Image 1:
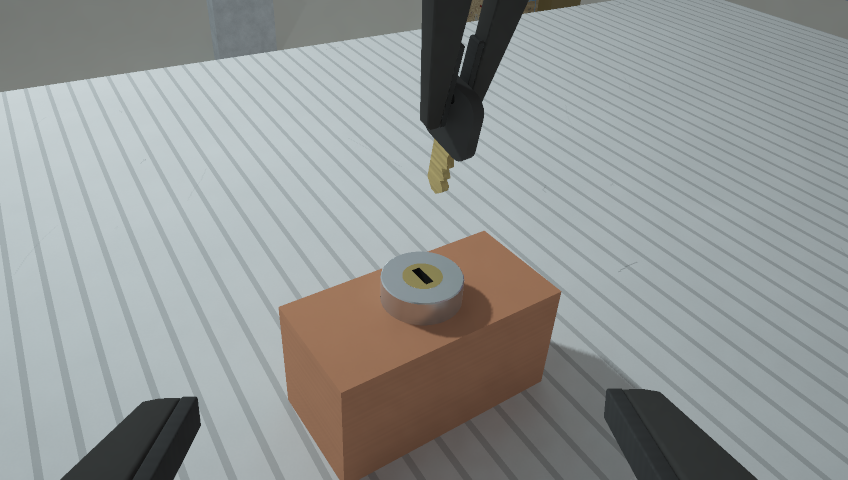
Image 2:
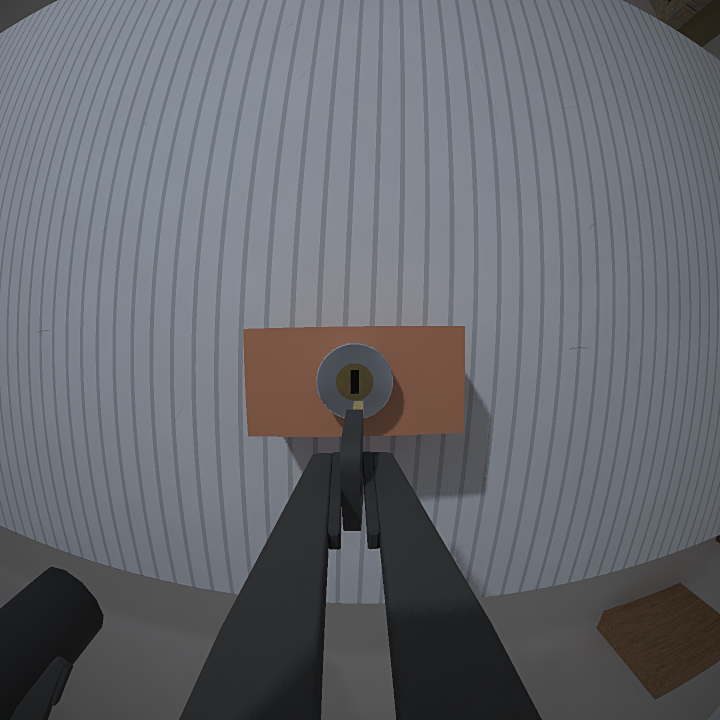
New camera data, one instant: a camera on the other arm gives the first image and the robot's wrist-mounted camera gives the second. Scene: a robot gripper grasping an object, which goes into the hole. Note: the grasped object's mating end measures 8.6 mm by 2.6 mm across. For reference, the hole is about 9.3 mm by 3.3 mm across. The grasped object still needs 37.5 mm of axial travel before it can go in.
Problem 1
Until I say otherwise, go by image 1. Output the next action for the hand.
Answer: Swing the object's rear end 5 degrees left and 13 degrees farther from the camera, pivoting on its tip. Shift the object 2.8 mm left and 2.4 mm farther from the camera. Then slide it straight in.

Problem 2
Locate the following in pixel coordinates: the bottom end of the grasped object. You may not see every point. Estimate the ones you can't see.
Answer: (436, 190)

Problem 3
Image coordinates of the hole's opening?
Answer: (422, 275)

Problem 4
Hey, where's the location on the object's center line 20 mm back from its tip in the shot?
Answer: (446, 142)

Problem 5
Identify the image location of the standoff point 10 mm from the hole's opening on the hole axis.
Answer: (423, 253)

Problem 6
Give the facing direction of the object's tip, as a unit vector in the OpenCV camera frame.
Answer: [-0.12, 0.65, 0.75]

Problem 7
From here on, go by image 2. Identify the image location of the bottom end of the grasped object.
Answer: (359, 410)

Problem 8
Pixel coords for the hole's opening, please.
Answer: (354, 382)

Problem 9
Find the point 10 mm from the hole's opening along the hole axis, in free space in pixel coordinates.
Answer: (355, 385)

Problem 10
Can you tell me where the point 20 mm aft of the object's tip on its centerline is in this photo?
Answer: (356, 444)

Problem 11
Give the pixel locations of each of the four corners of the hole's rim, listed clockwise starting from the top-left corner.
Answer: (350, 370), (358, 370), (359, 393), (350, 394)

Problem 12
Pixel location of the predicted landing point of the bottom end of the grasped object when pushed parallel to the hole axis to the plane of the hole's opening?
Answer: (357, 391)

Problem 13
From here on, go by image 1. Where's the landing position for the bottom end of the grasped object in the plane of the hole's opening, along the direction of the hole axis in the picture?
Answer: (430, 280)

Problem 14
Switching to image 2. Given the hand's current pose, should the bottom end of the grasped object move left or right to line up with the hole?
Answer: left

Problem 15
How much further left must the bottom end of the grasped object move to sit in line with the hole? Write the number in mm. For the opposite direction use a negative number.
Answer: 0.9
